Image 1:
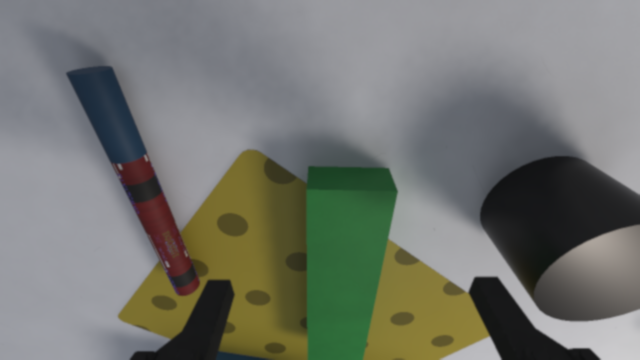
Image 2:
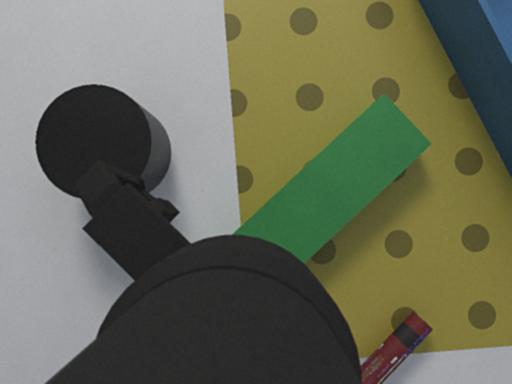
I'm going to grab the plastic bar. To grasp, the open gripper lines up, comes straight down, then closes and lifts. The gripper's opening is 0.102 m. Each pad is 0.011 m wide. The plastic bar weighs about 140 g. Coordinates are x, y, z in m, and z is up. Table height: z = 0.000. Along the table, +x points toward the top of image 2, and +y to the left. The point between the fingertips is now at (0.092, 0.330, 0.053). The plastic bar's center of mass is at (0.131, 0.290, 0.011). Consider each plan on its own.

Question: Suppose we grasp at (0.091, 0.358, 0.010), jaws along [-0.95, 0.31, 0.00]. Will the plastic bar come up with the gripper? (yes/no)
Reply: no

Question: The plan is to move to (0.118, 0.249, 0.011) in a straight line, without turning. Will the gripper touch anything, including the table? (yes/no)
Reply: yes

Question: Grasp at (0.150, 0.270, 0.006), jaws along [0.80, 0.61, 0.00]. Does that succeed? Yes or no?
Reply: Yes

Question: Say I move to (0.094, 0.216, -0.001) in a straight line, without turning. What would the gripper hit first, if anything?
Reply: The plastic bar

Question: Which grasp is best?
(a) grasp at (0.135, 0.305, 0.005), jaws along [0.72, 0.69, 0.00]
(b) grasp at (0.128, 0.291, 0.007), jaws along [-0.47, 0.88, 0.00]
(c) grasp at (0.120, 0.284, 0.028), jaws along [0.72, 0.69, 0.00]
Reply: (a)

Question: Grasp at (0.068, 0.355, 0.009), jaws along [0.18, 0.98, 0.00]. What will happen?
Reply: It slips out as the fingers close.
